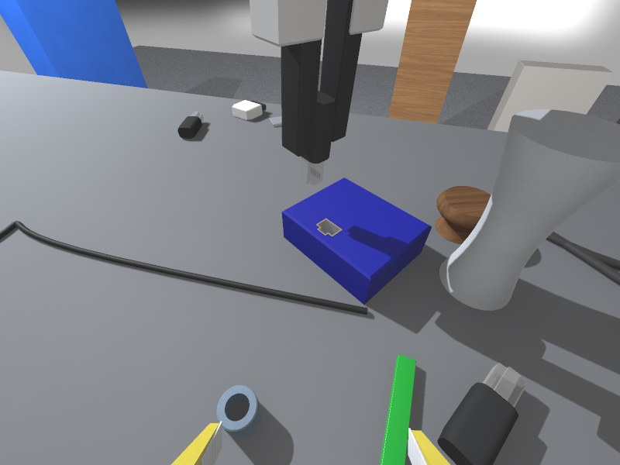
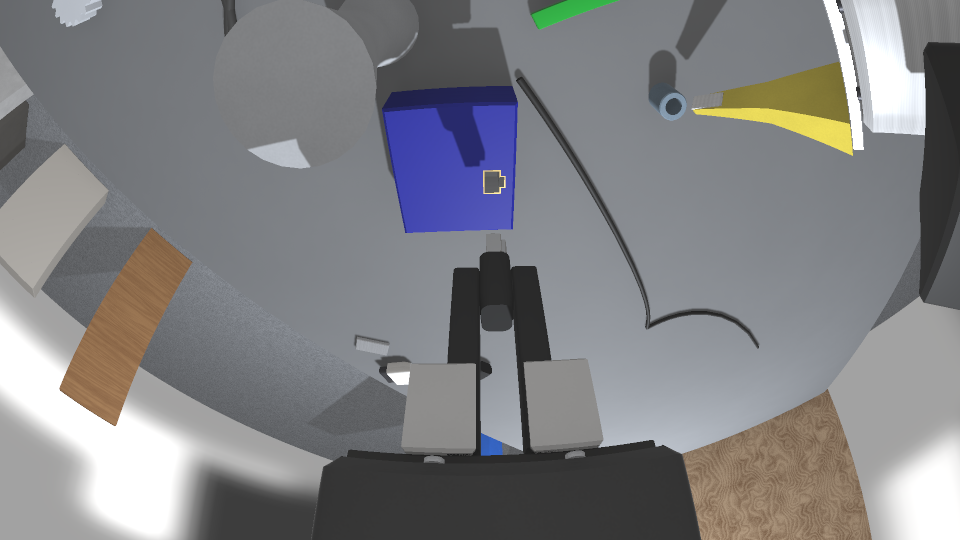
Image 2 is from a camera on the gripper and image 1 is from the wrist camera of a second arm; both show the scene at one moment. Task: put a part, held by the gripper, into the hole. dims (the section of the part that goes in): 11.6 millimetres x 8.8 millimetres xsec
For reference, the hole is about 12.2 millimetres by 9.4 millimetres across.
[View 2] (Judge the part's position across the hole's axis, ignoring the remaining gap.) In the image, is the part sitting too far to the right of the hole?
No
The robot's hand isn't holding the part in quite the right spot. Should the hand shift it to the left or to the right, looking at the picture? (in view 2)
It should shift it to the right.
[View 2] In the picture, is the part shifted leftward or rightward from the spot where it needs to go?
It's shifted leftward.
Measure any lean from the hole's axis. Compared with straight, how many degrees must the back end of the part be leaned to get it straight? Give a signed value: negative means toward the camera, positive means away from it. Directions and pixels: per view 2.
+4°
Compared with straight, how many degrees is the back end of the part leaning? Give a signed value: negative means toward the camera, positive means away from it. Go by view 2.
-4°
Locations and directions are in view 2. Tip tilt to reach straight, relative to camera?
4° toward the camera.
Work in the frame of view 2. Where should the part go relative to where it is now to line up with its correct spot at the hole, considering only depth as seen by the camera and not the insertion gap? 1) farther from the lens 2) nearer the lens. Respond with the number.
2
